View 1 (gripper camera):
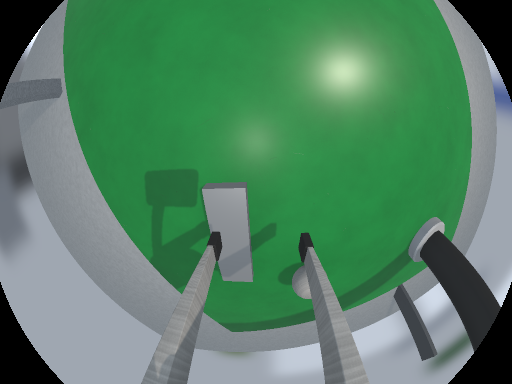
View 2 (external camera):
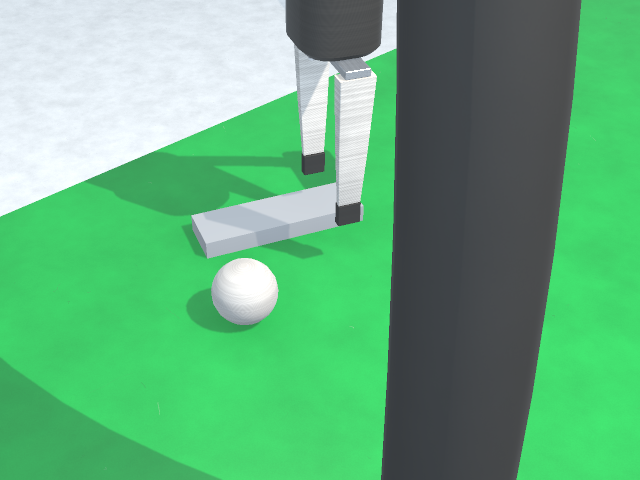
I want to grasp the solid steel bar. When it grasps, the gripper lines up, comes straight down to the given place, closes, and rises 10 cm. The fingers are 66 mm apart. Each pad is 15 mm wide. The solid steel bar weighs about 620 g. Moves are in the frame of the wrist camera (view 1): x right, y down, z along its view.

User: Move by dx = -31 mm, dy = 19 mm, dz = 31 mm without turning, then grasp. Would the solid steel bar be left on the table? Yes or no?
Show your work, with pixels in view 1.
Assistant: Open fingertips: (199, 247) and (261, 250)
Their height above the table: 23 mm
Way in: clear.
Between the pads: nothing. They close 8 mm short of it.
Answer: Yes

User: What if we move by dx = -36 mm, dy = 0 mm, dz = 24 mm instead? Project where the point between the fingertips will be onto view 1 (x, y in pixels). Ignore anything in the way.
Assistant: (223, 233)

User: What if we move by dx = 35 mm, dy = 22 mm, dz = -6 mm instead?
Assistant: (301, 265)
